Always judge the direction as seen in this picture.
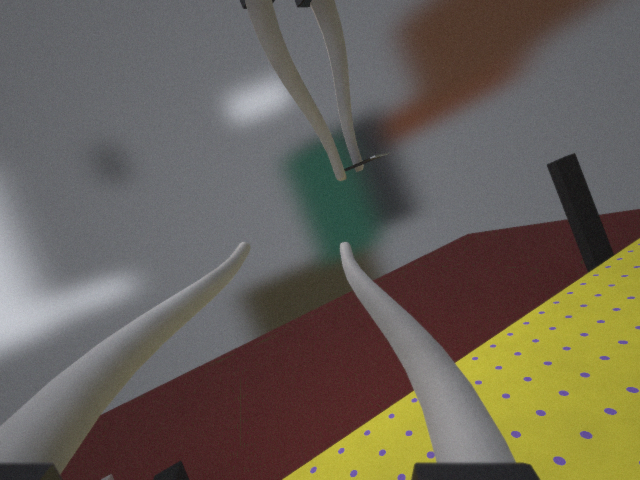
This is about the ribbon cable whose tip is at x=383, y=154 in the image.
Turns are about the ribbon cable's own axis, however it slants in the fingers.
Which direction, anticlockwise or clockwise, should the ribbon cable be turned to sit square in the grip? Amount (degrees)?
10° anticlockwise
